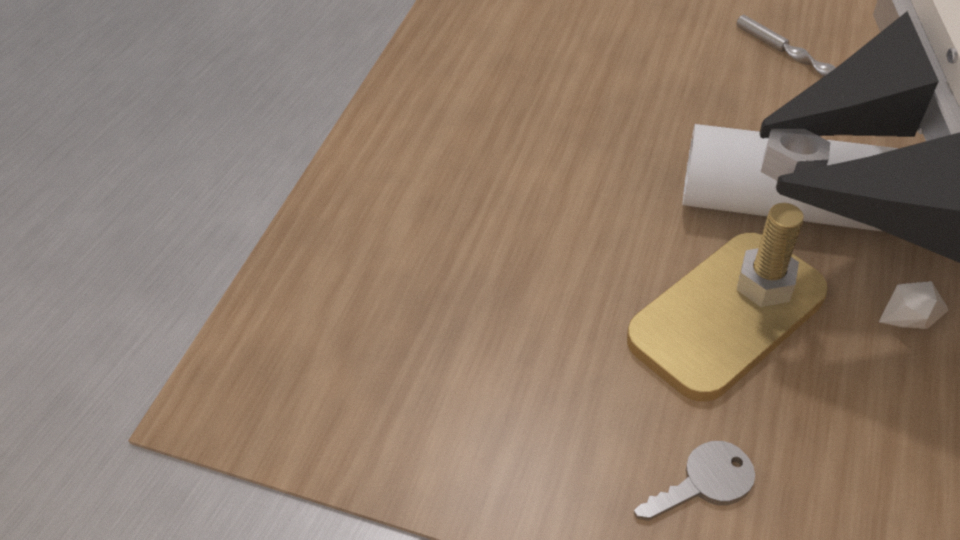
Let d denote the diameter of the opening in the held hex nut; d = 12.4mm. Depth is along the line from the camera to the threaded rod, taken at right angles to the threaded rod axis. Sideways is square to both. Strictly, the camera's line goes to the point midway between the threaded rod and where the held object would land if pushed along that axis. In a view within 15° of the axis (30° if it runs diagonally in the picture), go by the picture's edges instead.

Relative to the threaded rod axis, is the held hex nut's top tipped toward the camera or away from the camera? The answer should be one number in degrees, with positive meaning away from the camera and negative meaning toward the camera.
11.6

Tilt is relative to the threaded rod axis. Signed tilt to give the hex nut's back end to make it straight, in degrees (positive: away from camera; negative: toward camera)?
-11.6°

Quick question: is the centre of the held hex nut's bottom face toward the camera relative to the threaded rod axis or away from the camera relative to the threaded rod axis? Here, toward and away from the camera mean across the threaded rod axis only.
away

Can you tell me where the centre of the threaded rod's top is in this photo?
[786, 214]

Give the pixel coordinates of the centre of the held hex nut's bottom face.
[791, 170]

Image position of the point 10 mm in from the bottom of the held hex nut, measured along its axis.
[799, 144]

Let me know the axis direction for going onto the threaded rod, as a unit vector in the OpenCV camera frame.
[0.03, 0.64, 0.76]

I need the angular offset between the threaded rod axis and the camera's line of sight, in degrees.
45.4

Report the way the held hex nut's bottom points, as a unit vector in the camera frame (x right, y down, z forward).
[-0.06, 0.77, 0.63]

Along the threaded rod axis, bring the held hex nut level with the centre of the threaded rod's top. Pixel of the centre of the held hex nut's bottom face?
[780, 205]

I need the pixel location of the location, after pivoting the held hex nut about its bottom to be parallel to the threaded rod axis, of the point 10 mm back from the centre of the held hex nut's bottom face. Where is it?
[797, 147]
